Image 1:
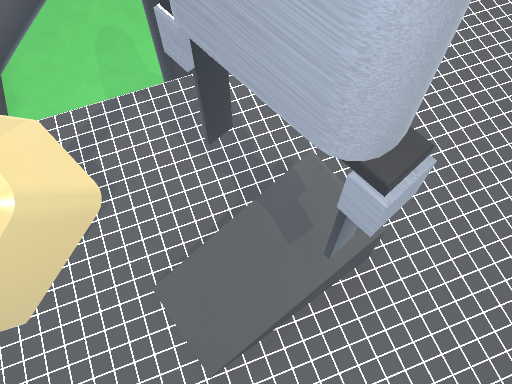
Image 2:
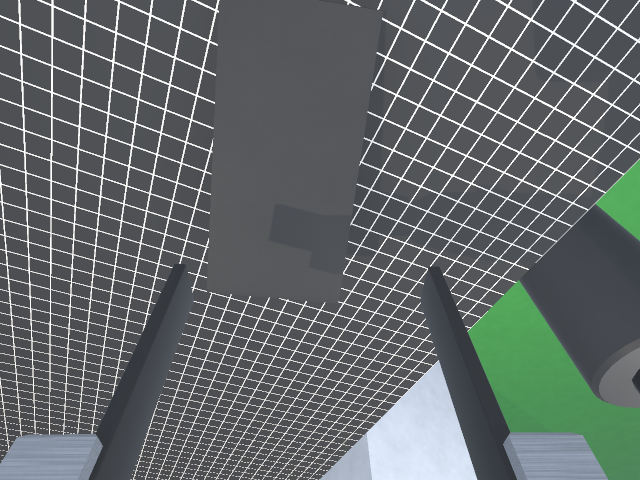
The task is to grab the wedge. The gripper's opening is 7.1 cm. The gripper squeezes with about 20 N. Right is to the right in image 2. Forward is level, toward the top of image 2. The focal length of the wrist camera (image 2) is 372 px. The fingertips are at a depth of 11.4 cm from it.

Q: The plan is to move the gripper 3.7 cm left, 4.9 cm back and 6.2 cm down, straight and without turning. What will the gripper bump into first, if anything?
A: The wedge

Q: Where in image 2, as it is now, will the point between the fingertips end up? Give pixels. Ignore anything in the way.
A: [238, 270]

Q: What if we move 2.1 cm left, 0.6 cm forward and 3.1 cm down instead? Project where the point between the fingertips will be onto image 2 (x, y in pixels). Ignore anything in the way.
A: [251, 211]

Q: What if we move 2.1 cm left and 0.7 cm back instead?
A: [242, 299]
